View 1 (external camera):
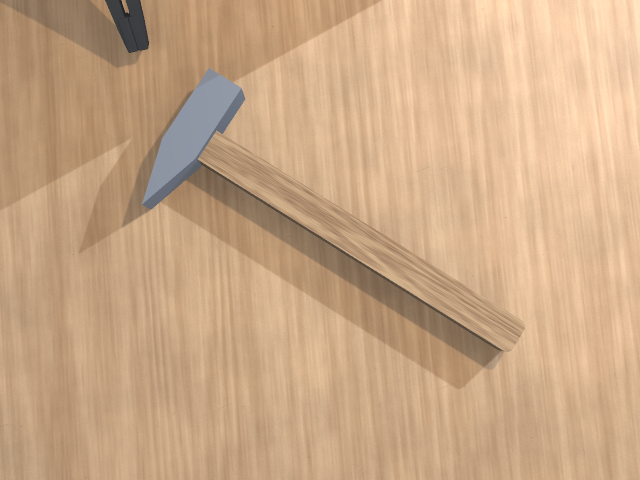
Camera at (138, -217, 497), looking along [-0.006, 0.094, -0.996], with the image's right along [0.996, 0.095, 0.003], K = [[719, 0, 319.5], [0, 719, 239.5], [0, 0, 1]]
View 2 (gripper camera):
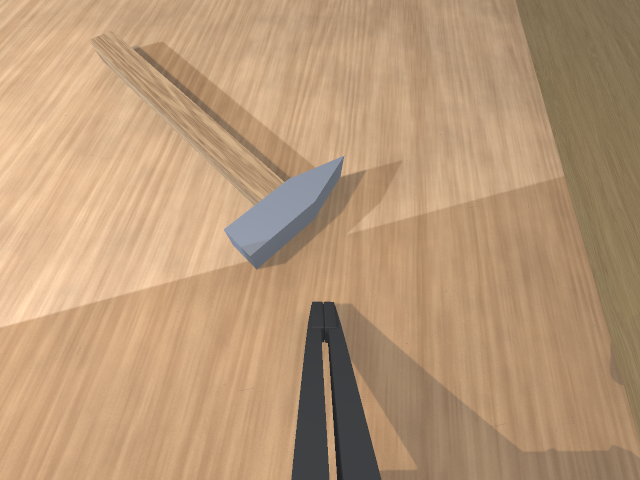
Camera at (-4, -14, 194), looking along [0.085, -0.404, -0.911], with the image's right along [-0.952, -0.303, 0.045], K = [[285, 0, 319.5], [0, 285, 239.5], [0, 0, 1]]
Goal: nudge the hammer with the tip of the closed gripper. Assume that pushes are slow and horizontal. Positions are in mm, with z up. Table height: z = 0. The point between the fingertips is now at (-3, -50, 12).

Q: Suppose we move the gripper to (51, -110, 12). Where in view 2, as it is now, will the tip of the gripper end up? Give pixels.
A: (277, 206)

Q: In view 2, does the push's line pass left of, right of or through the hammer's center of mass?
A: Through it

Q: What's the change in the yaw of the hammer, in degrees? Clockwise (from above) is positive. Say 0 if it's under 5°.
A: 0

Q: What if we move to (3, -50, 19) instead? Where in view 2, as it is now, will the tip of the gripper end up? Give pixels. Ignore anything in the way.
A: (315, 303)

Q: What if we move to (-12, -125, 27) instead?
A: (370, 204)
